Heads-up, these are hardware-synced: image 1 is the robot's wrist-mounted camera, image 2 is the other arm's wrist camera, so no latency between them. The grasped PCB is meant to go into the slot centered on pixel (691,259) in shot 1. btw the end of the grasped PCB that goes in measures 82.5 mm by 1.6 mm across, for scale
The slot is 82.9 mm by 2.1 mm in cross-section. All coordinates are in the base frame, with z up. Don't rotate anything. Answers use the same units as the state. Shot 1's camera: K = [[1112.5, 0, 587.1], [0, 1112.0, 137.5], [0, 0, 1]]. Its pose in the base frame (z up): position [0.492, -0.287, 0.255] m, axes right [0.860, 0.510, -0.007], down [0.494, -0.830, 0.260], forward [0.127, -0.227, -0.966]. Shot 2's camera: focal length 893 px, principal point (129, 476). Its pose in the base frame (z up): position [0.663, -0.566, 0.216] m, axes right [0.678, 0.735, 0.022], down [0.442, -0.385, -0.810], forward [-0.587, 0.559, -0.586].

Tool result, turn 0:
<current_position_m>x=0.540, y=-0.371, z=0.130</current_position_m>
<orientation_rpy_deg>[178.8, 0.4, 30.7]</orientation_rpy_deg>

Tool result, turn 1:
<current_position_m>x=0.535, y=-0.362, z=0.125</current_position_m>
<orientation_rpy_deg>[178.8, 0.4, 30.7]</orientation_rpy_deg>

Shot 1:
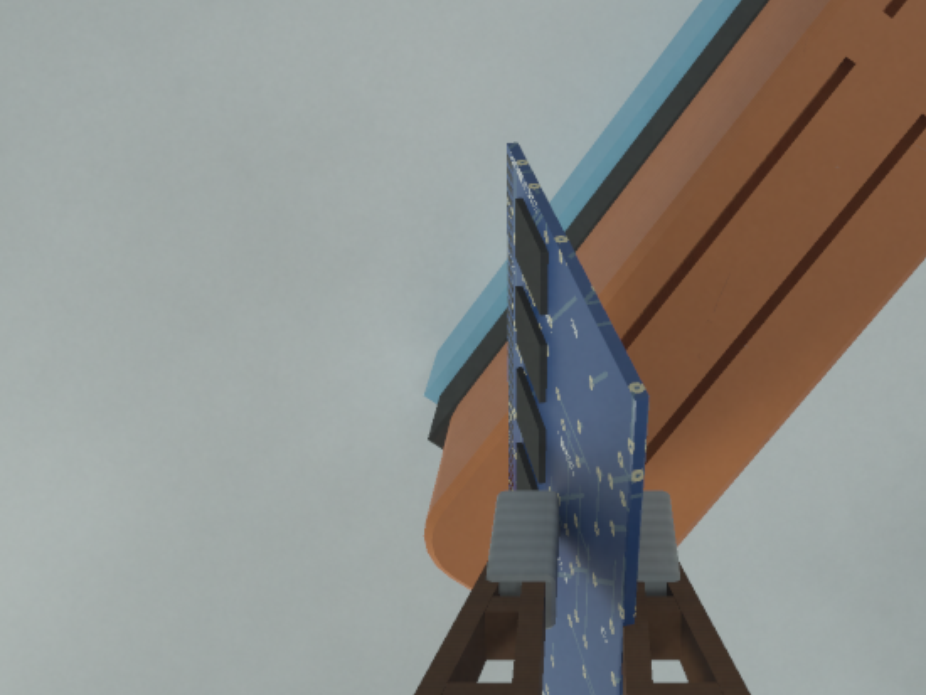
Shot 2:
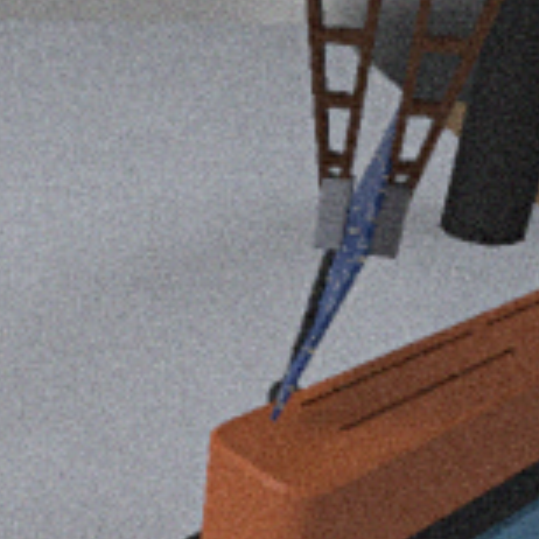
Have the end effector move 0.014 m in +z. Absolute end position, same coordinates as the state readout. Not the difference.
x=0.535, y=-0.362, z=0.139
